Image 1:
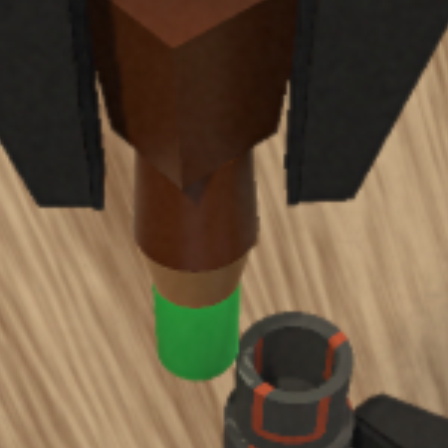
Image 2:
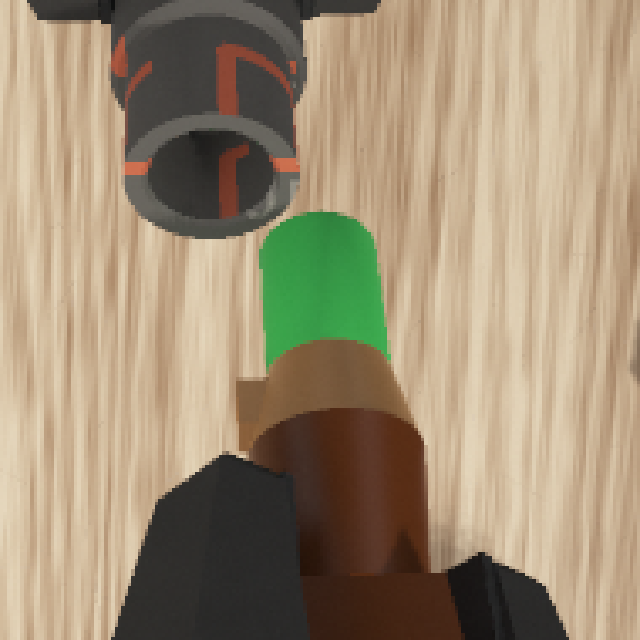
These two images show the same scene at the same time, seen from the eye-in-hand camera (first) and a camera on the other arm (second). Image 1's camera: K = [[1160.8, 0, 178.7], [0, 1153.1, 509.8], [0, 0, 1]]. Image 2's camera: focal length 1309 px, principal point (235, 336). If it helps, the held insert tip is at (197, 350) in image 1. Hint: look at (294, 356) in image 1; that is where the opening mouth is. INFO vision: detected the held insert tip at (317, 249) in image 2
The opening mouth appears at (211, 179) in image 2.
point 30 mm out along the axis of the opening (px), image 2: (218, 464)
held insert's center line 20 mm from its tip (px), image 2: (333, 425)
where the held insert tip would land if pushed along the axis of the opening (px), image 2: (316, 241)
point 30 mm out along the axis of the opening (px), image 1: (310, 189)
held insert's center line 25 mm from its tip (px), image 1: (195, 214)
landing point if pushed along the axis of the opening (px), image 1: (197, 355)
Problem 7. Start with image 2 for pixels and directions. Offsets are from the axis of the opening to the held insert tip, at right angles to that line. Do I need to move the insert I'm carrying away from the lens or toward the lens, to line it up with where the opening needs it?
I need to move it toward the lens.
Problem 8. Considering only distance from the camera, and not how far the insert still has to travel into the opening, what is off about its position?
It is too far from the camera
